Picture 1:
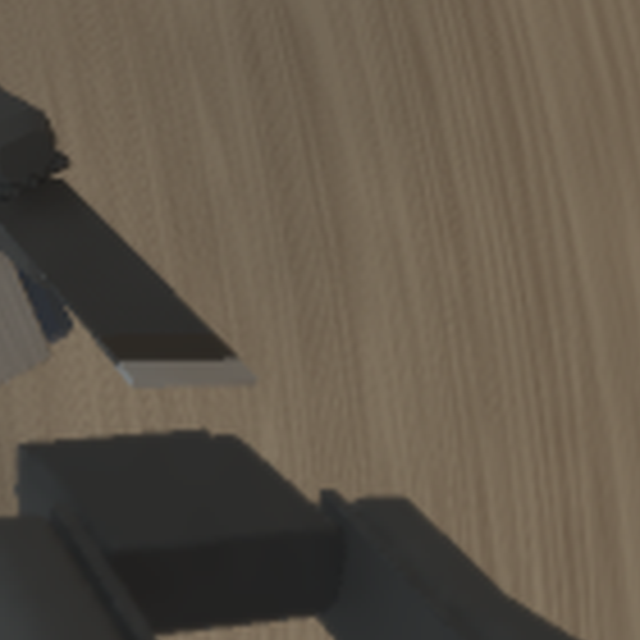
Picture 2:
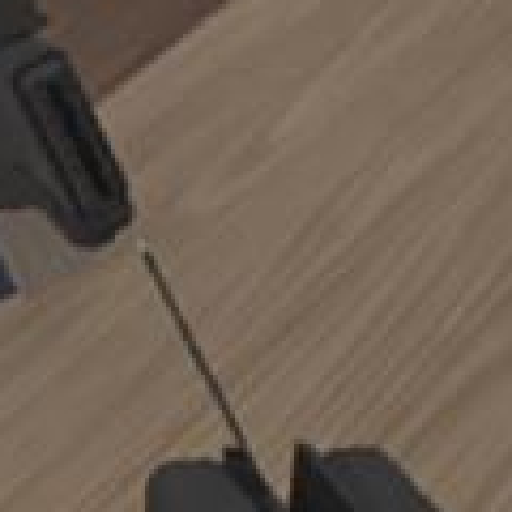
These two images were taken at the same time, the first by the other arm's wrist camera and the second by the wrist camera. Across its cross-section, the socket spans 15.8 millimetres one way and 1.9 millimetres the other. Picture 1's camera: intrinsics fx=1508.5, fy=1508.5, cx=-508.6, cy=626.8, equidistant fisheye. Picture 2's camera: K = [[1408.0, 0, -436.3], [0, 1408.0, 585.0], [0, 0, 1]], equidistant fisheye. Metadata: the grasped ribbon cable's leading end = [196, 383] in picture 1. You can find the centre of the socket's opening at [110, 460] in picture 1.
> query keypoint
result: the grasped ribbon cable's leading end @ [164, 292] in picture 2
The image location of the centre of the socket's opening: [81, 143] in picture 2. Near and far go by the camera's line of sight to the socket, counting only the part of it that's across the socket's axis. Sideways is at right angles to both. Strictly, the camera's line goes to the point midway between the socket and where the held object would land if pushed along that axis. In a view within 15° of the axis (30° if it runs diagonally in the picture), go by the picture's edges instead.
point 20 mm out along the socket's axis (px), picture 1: [34, 381]
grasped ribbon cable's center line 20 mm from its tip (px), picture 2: [200, 362]
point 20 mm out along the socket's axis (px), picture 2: [132, 180]
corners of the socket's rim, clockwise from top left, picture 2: [46, 89], [60, 82], [115, 195], [102, 202]
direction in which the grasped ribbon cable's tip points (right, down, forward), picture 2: [0.19, -0.54, 0.82]
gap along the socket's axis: 14.4 mm
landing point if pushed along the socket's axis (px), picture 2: [128, 257]
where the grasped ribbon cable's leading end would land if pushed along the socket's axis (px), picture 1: [262, 438]

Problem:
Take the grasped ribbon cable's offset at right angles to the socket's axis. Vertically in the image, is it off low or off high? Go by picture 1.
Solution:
High

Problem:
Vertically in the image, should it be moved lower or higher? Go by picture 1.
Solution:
Lower

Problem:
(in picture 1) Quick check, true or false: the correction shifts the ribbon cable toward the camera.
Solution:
True

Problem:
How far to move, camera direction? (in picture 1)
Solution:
11.4 mm toward the camera.

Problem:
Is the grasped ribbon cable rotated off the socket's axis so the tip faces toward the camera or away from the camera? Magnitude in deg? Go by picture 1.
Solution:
away, 5.6 deg

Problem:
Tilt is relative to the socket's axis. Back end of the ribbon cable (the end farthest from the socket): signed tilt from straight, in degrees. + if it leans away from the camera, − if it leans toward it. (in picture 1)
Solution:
-5.6°

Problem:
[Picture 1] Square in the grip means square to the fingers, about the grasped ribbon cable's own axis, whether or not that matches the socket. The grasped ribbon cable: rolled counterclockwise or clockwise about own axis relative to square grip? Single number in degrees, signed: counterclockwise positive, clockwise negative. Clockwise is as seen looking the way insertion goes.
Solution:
27.9

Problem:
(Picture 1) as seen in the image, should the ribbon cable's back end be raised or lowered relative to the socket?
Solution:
it should be lowered.

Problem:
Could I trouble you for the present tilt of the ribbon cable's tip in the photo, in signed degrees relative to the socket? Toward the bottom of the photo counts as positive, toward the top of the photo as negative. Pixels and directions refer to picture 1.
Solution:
+5.9°

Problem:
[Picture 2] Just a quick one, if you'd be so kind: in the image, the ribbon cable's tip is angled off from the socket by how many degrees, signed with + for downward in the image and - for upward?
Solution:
-4.1°

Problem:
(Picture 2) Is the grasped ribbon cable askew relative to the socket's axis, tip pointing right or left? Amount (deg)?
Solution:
right, 7.0 deg
